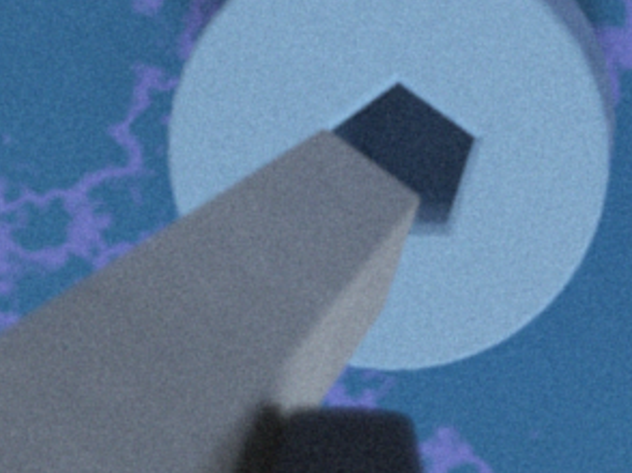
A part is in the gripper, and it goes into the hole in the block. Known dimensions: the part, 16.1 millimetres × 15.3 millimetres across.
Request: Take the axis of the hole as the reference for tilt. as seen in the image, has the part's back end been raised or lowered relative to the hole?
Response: it's been raised.
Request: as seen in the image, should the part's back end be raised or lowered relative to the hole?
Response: it should be lowered.
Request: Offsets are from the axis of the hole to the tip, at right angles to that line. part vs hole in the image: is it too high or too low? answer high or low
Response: high
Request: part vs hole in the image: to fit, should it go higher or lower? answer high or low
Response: low
